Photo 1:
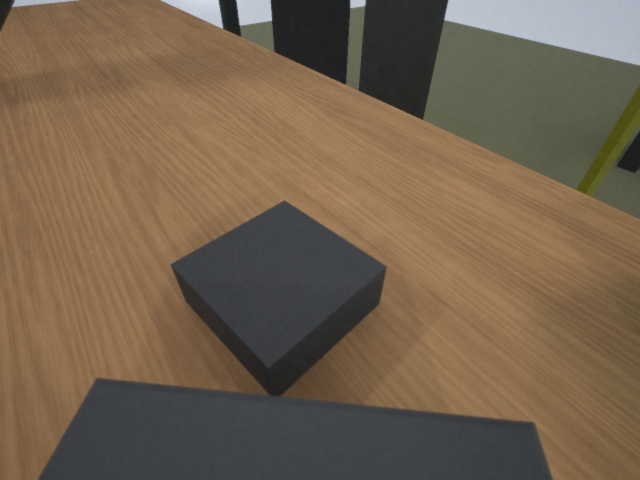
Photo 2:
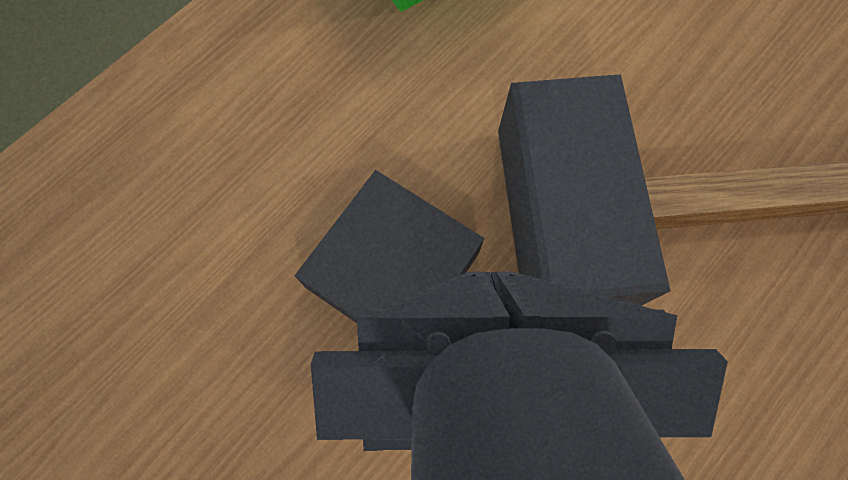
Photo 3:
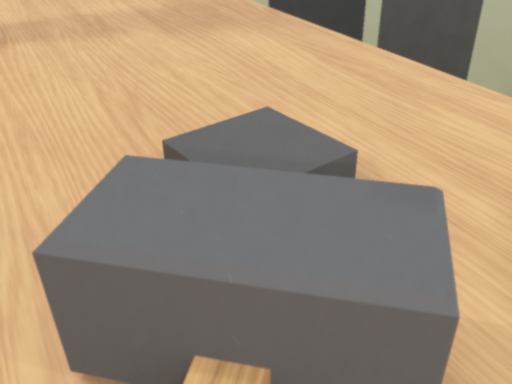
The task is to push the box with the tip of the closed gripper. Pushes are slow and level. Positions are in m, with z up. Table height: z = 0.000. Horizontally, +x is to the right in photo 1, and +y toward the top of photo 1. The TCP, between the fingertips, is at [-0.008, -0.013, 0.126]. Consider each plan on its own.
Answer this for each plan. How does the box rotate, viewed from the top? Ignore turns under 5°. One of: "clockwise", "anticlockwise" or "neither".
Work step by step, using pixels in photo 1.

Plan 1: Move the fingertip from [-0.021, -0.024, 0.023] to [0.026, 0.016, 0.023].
Center of mass: [280, 285]
Path: [107, 351] to [251, 269]
Looking along the push, its line passes 0.009 m left of the center of mass.
Pushing on the left turns it clockwise.
Answer: clockwise

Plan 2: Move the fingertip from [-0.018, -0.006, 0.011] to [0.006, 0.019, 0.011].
Center of mass: [280, 285]
Path: [144, 326] to [215, 281]
Looking along the push, its line passes 0.026 m left of the center of mass.
Pushing on the left turns it clockwise.
Answer: clockwise
